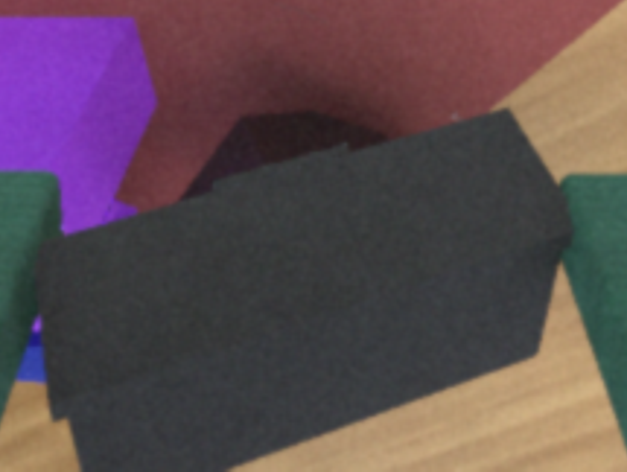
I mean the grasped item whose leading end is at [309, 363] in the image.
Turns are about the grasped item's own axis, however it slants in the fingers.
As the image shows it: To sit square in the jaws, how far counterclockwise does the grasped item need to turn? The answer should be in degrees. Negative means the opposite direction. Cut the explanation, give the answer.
-19
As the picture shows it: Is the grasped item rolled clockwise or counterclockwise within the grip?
Counterclockwise
